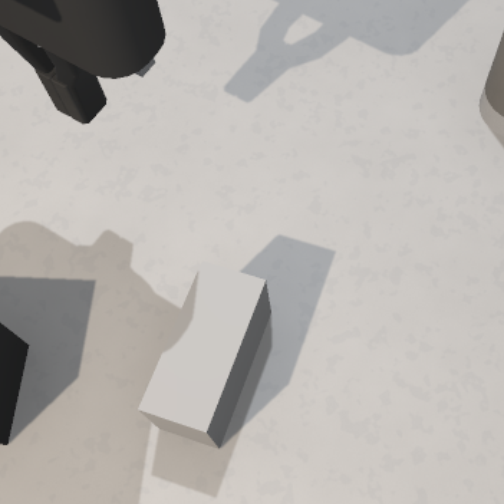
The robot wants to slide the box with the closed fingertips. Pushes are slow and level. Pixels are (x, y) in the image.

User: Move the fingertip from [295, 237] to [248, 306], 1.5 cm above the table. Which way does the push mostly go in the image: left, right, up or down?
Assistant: down

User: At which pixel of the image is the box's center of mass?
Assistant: [211, 356]

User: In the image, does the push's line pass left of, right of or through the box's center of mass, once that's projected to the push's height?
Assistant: Through it

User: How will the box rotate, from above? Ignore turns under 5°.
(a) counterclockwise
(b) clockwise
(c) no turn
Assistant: c
